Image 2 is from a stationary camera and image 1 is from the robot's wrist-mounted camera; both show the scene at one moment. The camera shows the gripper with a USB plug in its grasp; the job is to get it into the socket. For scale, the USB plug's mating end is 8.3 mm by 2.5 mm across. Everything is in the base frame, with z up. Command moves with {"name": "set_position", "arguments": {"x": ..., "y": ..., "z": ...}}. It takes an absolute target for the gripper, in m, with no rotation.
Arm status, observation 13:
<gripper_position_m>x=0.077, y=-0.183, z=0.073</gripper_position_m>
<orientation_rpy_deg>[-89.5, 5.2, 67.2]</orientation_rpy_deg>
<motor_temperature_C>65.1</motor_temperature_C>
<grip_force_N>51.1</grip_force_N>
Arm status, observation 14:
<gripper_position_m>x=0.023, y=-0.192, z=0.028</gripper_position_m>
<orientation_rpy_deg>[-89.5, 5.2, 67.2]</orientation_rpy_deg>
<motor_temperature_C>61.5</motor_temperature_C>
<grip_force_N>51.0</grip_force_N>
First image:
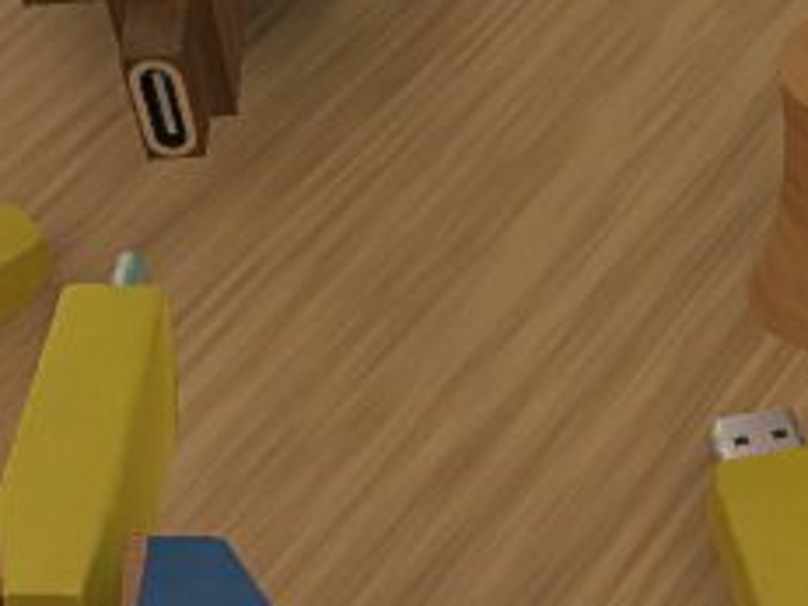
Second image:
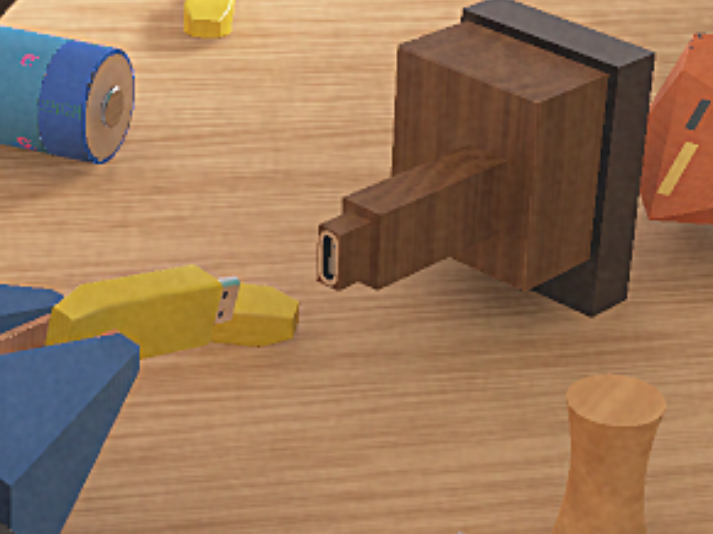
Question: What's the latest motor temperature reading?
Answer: 61.5 C
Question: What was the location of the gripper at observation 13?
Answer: x=0.077, y=-0.183, z=0.073
